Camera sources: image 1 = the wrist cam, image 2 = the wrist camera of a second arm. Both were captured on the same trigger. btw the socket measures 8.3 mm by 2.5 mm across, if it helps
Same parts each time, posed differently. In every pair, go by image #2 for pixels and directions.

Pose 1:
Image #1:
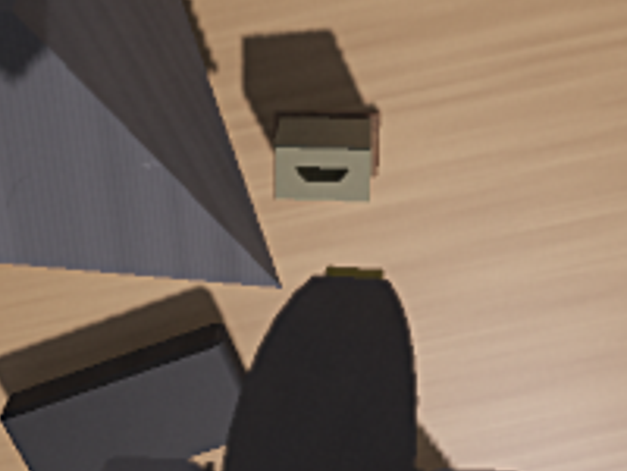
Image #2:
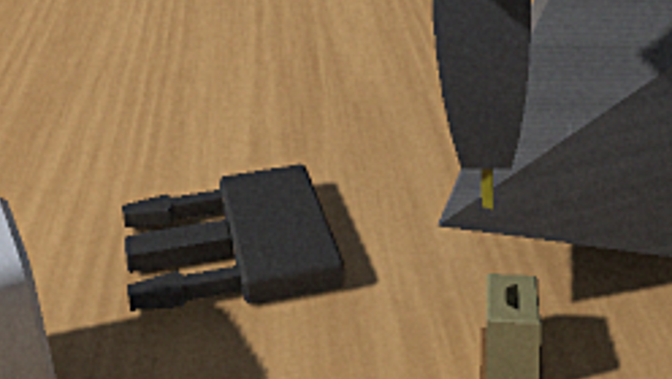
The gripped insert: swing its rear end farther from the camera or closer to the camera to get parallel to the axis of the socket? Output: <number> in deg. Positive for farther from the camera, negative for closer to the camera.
-3.5
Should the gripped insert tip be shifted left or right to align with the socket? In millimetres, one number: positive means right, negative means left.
+4.6
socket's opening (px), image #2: (512, 296)
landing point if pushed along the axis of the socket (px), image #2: (486, 312)
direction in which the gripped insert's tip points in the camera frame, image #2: [0.07, 0.96, 0.28]
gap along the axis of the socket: 22.3 mm

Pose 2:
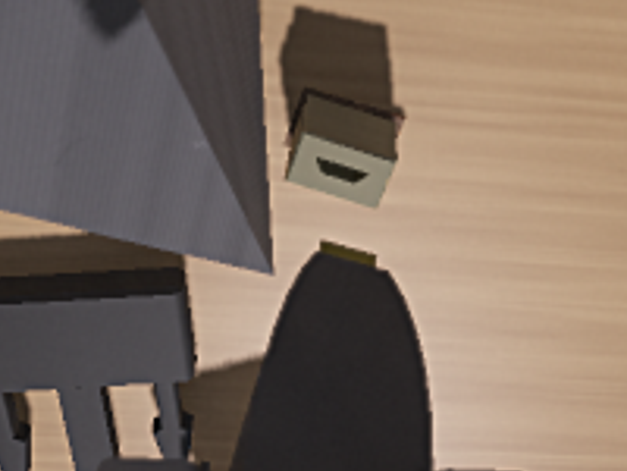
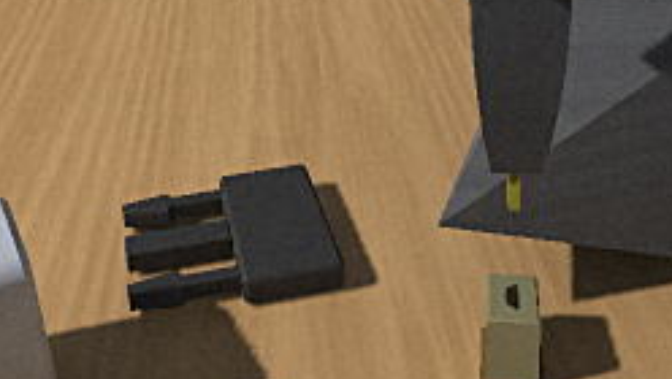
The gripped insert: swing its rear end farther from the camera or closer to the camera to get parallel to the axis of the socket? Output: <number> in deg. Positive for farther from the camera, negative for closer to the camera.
-2.1
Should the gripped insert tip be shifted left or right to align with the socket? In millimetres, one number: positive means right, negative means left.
+0.4
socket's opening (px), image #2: (512, 296)
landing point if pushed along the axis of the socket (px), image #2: (510, 301)
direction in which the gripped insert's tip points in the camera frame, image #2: [0.04, 0.95, 0.31]
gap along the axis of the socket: 20.0 mm

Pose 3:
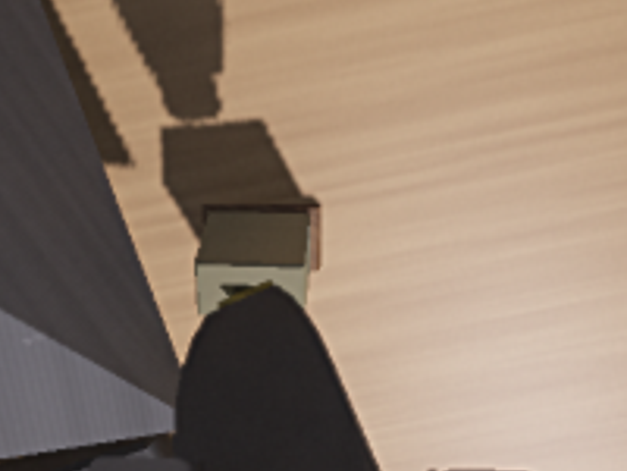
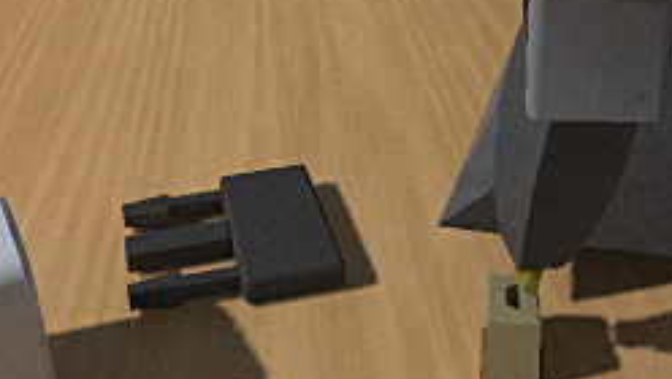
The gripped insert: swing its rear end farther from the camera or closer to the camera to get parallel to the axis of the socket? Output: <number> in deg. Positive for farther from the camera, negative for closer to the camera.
+12.7
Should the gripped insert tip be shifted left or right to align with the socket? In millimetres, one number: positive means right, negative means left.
-1.7
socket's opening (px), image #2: (512, 296)
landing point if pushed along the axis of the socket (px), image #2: (522, 296)
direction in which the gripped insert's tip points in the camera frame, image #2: [-0.07, 0.83, 0.56]
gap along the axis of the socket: 3.2 mm
